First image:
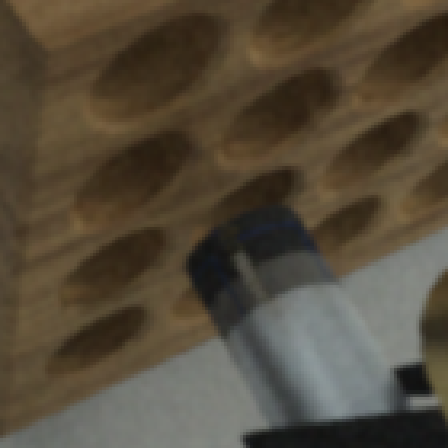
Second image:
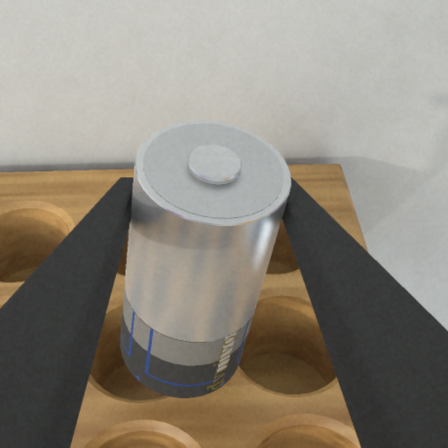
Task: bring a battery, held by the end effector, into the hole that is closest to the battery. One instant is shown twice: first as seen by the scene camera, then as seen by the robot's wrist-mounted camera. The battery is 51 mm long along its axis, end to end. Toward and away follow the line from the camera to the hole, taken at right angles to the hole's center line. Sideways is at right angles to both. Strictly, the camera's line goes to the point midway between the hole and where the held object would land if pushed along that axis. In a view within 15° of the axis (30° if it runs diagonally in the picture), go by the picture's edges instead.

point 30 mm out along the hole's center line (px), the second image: (135, 254)
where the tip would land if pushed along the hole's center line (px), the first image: (219, 212)
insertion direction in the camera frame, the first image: [-0.45, -0.73, 0.51]
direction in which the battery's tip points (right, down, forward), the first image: [-0.34, -0.77, 0.54]
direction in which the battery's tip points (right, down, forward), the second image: [-0.12, 0.76, 0.64]
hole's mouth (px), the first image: (248, 212)
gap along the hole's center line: 8 mm
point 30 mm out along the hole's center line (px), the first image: (330, 322)
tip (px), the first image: (240, 242)

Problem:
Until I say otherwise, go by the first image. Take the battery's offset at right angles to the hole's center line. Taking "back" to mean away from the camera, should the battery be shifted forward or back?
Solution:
back

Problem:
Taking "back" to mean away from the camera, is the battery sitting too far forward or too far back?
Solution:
too far forward

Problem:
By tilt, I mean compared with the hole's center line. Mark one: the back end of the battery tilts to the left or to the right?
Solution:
left
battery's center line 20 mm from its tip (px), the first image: (286, 322)

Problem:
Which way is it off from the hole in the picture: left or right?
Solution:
Left

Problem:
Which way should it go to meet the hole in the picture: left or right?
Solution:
Right

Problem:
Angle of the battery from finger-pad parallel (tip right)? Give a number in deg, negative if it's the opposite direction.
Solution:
7
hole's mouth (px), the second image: (143, 342)
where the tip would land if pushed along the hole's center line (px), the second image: (181, 364)
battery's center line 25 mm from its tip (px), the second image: (195, 266)
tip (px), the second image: (181, 343)

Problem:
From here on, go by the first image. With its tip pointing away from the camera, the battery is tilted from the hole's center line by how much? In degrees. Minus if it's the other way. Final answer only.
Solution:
4

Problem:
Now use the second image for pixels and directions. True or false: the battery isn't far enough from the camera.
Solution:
True

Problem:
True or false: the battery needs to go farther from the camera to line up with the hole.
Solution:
True

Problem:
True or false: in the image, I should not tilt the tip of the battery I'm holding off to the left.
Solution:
True
